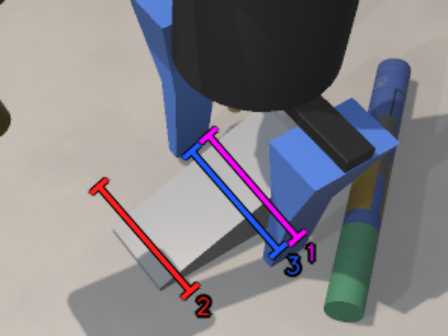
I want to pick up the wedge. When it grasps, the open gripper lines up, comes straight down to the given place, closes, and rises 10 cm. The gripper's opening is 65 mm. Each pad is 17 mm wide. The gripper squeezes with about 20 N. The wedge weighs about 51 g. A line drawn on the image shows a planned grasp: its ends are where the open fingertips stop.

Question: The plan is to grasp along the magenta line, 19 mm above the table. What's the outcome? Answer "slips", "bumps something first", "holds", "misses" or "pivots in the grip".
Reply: holds
